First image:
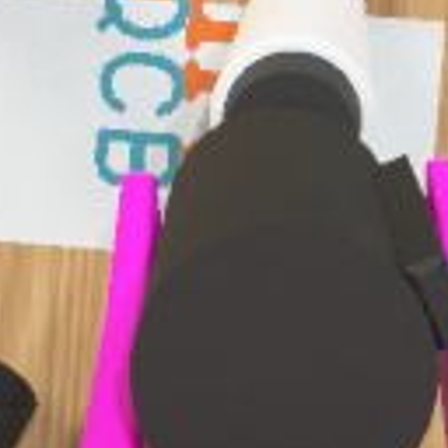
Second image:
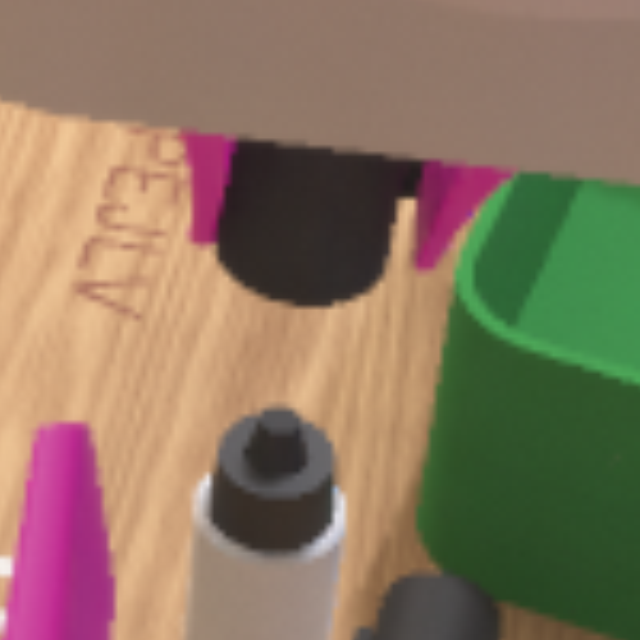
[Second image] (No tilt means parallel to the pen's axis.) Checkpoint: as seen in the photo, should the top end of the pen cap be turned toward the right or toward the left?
left
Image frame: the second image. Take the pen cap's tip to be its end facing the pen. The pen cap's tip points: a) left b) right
a
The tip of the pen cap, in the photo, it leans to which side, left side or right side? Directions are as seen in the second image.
left
